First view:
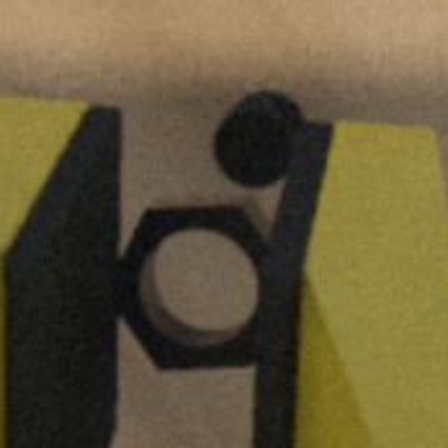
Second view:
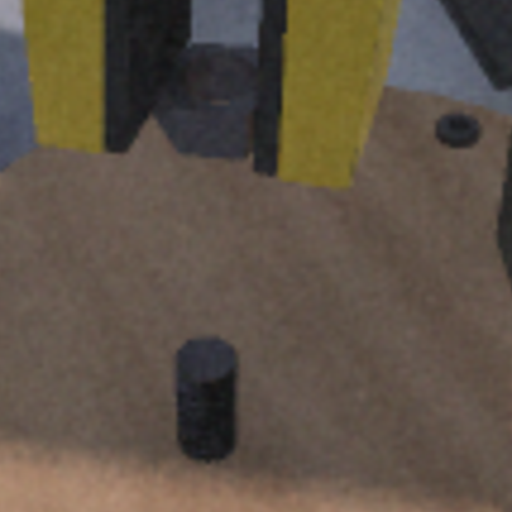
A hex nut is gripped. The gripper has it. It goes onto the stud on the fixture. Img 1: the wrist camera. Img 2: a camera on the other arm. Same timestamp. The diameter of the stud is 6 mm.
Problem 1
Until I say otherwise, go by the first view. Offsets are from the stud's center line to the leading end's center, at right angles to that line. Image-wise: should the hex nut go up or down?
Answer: Up
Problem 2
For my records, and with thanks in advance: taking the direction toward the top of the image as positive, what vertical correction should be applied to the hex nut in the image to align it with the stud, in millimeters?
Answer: +5 mm
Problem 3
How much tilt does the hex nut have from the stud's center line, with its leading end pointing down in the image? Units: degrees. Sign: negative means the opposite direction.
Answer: 0.4
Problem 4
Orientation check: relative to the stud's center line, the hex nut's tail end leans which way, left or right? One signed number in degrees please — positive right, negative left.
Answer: -1.7
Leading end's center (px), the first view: (211, 274)
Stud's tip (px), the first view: (253, 148)
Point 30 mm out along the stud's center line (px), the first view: (205, 211)
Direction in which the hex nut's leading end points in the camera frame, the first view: [0.03, -0.22, 0.98]
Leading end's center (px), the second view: (217, 124)
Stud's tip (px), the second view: (206, 357)
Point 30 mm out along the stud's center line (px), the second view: (202, 100)
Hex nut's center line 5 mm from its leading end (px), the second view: (219, 78)
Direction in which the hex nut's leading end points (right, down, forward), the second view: [0.01, 0.78, 0.62]
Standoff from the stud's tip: 24 mm
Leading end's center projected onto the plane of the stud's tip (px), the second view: (219, 322)
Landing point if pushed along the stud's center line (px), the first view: (248, 215)
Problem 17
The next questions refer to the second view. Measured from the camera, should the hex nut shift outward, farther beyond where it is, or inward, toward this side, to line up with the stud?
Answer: Inward
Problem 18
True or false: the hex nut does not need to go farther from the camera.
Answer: True
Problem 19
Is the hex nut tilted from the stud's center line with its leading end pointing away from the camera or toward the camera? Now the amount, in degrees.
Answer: Away, 0.7 deg
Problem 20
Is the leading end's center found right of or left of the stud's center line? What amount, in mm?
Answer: Right, 1 mm
